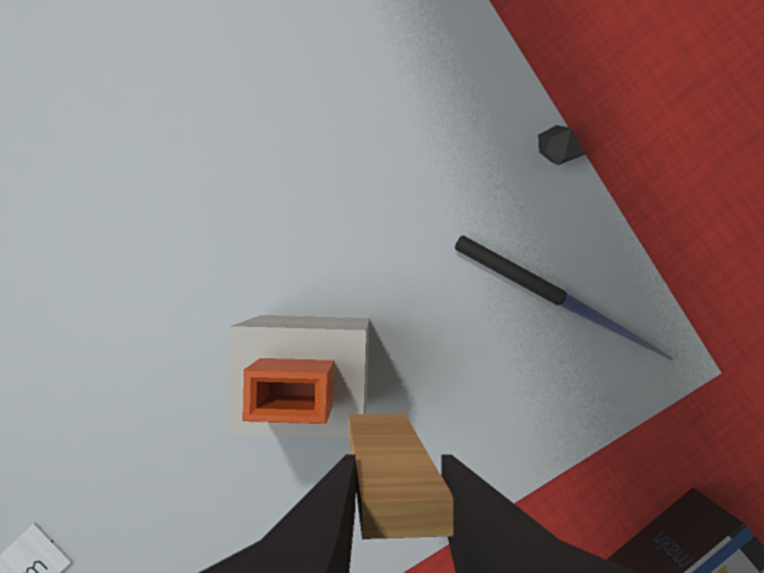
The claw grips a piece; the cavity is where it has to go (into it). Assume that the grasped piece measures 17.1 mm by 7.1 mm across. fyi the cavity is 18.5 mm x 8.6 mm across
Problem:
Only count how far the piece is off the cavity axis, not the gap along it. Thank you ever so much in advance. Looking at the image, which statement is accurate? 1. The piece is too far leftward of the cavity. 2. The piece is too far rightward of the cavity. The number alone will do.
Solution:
2
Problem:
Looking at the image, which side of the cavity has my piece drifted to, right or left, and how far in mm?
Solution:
Right, 29 mm
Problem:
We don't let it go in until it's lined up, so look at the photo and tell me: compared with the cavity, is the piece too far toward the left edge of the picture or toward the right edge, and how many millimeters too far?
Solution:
Toward the right edge, 29 mm
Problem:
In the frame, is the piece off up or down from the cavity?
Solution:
down
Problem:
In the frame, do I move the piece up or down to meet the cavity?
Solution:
up
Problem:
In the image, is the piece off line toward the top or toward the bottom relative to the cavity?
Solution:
Toward the bottom
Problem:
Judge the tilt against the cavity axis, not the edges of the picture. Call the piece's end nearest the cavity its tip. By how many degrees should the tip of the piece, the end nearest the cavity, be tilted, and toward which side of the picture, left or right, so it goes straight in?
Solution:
5.0° to the right
